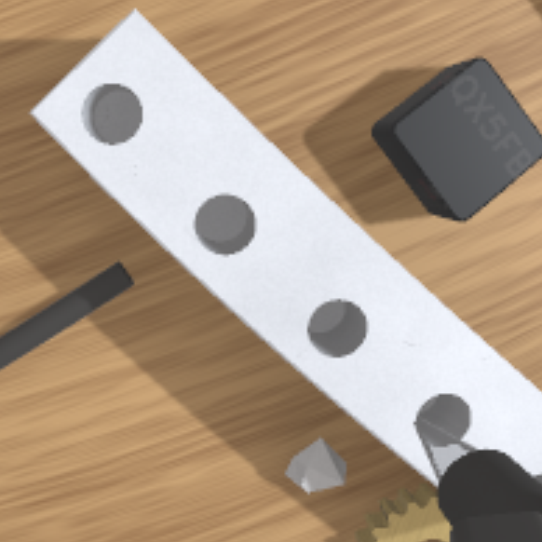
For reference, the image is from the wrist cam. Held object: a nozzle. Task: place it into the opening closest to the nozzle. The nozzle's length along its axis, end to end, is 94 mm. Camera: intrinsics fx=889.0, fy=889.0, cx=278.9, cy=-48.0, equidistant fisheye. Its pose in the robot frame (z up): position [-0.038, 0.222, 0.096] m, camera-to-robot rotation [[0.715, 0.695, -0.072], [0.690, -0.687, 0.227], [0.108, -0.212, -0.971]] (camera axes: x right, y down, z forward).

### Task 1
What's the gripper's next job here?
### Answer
It's lined up and straight, so slide it straight in.
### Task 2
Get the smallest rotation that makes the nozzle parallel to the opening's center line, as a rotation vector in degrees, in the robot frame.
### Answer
[0, 0, 0]
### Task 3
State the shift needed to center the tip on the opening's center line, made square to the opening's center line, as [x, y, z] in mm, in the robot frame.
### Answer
[-0.7, 0.3, 0.0]
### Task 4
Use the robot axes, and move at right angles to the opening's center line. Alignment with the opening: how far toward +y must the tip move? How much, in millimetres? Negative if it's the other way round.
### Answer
0
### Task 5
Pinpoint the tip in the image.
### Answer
[419, 422]
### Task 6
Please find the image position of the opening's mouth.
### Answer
[337, 328]
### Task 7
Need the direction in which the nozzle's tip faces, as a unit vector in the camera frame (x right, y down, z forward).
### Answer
[-0.11, 0.21, 0.97]
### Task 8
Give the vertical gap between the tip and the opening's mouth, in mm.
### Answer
63
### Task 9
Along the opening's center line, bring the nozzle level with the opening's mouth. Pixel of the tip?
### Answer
[338, 331]
